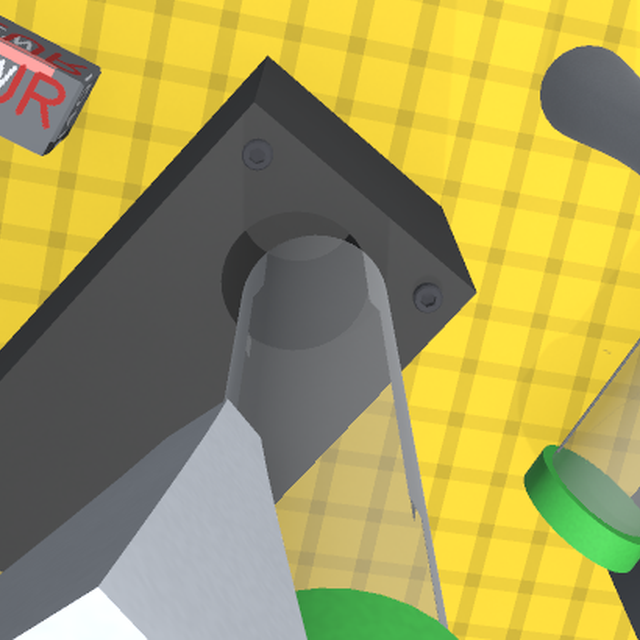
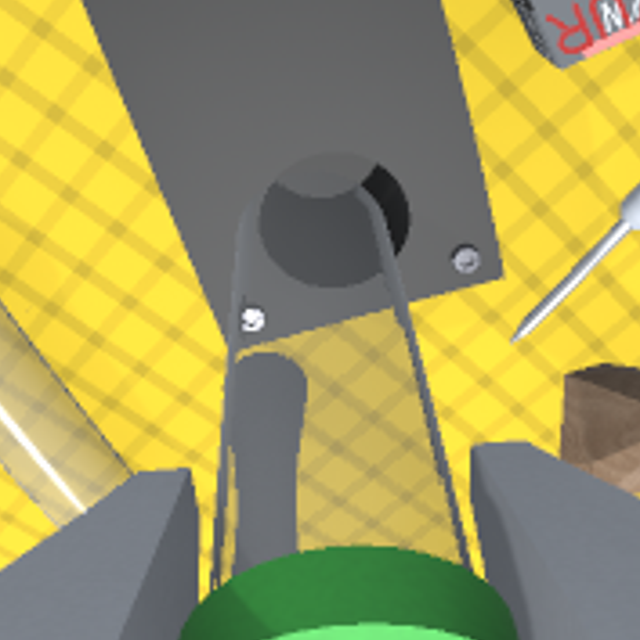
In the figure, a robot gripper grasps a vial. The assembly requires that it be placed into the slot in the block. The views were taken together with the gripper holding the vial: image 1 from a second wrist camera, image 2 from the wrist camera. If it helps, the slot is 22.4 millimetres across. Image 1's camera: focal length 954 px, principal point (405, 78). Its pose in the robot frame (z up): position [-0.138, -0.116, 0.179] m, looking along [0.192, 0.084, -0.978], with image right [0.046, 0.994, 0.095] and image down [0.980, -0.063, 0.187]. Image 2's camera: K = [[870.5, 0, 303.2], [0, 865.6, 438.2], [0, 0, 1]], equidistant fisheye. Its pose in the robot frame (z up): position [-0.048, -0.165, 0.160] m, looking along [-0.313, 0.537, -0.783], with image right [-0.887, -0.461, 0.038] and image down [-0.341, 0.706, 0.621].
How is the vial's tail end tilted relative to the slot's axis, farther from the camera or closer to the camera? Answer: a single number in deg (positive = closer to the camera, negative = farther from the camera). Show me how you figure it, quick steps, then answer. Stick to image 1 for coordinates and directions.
Tip at (315, 301)
50 mm back along its center line: (316, 516)
If it were straight, that would be at (315, 510)
The difference has a component of 5.1 px farther from the camera
At about 9.04 px/mm, that's 5.1 / 9.04 = 0.6 mm
Its tail end leans asin(0.6 / 50) = 1° that way, so its tip points closer to the camera
Answer: -1
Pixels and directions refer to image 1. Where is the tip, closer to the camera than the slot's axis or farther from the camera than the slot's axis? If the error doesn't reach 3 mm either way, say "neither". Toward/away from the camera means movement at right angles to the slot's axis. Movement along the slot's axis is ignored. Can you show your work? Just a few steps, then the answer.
Image 1: tip at (315, 301), slot at (295, 281)
Image 2: tip at (312, 237), slot at (334, 222)
Let g be the gap along the axis, d the offset away from image 1's camera, and s the offset to the right in image 1
s ≈ 3.0 mm
In image 1 it looks 2.8 mm out along the axis: 0.39 g + 0.92 d - 0.02 s = 2.8
In image 2 it looks 1.6 mm out along the axis: 0.41 g - 0.61 d + 0.68 s = 1.6
Solving: g = 2.2 mm, d = 2.2 mm
Answer: neither
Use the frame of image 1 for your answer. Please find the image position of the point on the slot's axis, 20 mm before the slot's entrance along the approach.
(292, 342)
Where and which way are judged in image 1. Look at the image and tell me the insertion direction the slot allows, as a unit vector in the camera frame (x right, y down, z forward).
[-0.09, -0.19, 0.98]
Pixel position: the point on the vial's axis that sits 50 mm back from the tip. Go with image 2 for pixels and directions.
(330, 452)
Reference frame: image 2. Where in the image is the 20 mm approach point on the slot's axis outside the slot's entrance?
(345, 285)
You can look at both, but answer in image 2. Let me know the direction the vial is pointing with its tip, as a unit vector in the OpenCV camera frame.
[-0.03, -0.62, 0.79]
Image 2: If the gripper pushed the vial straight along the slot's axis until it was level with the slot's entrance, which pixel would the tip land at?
(311, 230)
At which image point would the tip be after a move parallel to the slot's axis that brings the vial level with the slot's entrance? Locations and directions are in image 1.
(315, 295)
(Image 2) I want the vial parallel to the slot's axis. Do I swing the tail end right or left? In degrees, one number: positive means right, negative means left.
1
